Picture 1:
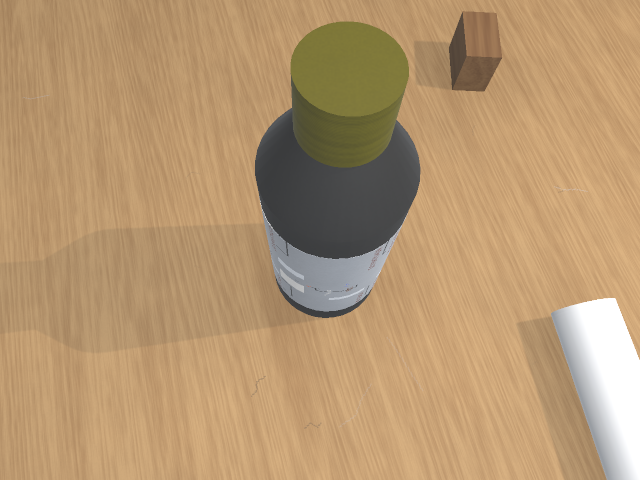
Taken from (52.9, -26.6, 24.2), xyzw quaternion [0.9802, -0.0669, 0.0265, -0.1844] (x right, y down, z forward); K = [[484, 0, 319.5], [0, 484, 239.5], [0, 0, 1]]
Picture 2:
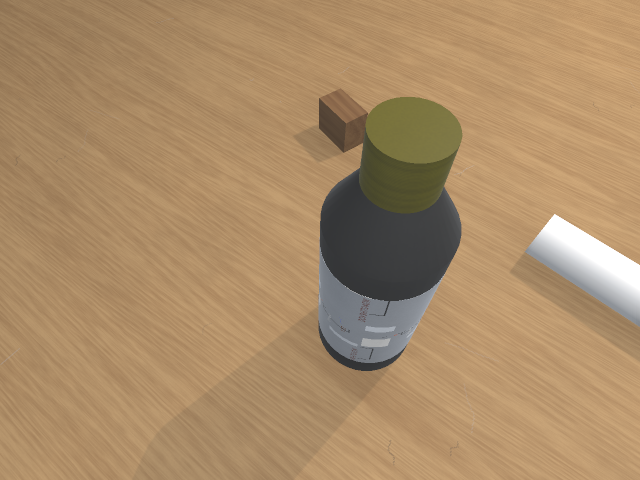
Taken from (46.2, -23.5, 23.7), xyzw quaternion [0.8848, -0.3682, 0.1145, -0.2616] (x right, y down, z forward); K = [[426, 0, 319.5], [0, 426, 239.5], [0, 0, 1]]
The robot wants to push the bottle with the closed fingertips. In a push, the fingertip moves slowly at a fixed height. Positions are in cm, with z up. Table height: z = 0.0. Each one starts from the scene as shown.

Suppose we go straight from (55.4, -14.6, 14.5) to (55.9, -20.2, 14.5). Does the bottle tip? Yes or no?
Yes

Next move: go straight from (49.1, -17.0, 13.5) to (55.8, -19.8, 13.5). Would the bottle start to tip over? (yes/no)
yes
